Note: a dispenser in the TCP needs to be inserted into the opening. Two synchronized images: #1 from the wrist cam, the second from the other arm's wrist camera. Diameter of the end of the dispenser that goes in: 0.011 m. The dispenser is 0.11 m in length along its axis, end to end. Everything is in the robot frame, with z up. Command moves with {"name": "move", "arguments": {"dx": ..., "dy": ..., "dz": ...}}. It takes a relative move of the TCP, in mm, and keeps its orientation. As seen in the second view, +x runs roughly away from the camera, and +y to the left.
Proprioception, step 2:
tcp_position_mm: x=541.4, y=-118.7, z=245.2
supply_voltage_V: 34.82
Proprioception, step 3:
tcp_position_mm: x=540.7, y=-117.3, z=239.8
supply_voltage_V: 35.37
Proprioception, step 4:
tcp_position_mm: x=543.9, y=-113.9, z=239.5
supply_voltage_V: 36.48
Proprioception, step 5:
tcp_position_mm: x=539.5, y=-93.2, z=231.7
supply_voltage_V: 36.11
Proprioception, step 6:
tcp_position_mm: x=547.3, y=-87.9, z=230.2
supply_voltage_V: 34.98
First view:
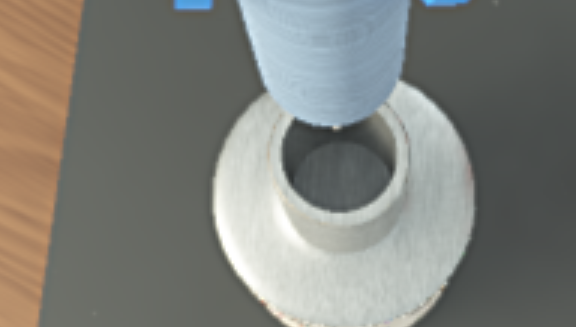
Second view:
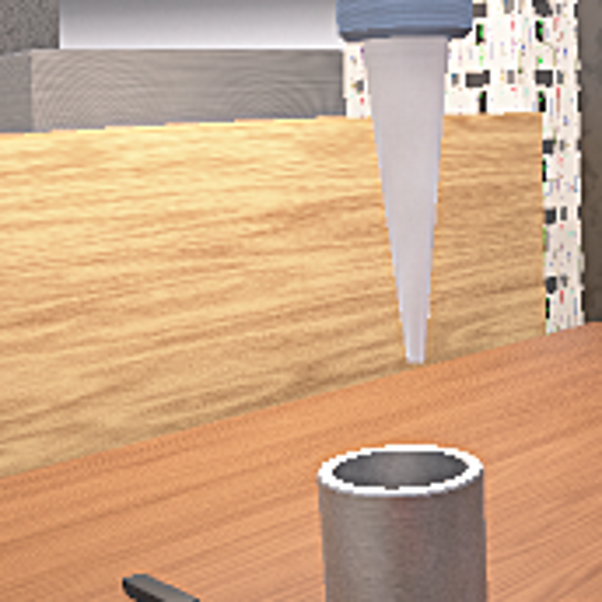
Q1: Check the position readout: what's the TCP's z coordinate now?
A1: 230.2
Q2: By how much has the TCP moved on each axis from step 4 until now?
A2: x=3.4, y=26.0, z=-9.3
